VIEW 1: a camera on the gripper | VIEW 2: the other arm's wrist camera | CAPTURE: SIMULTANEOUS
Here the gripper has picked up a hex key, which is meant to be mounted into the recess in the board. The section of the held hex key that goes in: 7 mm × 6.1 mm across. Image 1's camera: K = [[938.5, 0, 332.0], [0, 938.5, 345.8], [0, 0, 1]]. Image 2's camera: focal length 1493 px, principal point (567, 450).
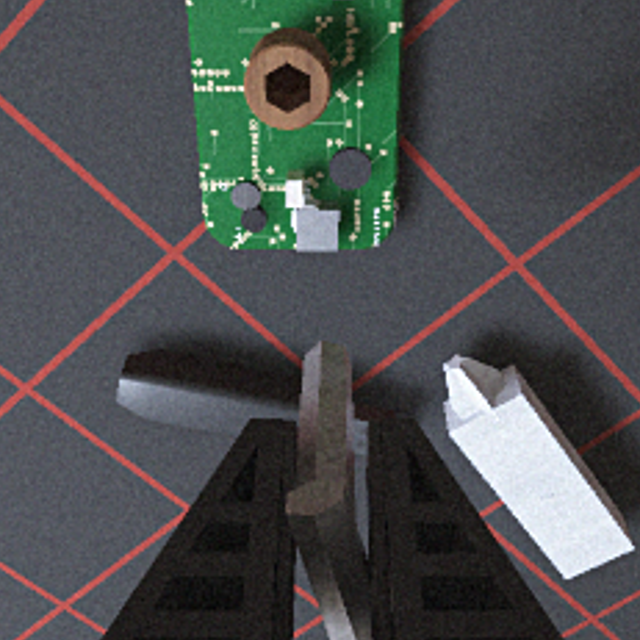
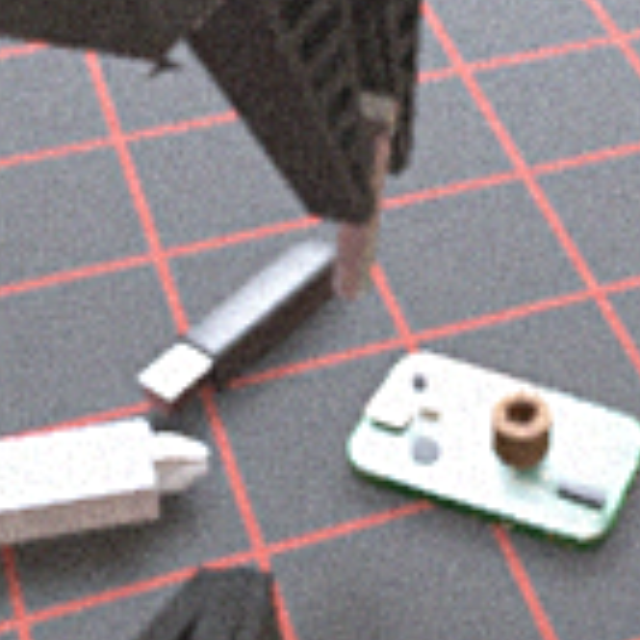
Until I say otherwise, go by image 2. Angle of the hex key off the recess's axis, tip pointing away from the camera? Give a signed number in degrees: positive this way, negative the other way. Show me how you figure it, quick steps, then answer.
If it were straight, the hex key would be seen about 47° from end-on
It's seen about 43° from end-on
Its tail end leans 47 - 43 = 4° towards the camera, so its tip points away from the camera
Final answer: 4
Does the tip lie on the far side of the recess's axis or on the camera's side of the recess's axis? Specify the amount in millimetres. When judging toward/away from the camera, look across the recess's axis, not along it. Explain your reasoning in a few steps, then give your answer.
Image 2: tip at (351, 289), recess at (521, 411)
Image 1: tip at (328, 360), recess at (287, 88)
Let g be the gap along the axis, d the offset away from image 2's camera, and s the offset to the right in image 2
s ≈ -31.4 mm
In image 2 it looks 21.3 mm out along the axis: 0.67 g + 0.74 d + 0.06 s = 21.3
In image 1 it looks 11.3 mm across the axis (right is positive): -0.83 d - 0.56 s = 11.3
Solving: g = 26.2 mm, d = 7.6 mm
Final answer: far side, 7.6 mm
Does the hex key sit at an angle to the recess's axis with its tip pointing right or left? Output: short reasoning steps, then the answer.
Tip at (351, 289)
30 mm back along its center line: (365, 166)
If it were straight, that would be at (340, 157)
The difference has a component of 25.5 px right
At about 5.98 px/mm, that's 25.5 / 5.98 = 4.3 mm
Its tail end leans asin(4.3 / 30) = 8° that way, so its tip points left
Final answer: left
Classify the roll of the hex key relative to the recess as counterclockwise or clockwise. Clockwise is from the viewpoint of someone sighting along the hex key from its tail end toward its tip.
counterclockwise
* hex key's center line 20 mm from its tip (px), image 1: (326, 426)
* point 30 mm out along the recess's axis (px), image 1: (276, 163)
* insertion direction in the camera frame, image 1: [0.00, -0.54, 0.84]
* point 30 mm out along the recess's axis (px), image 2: (525, 298)
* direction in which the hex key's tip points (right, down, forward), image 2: [-0.19, 0.60, 0.77]
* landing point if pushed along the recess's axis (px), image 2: (360, 386)
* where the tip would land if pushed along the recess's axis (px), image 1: (329, 275)
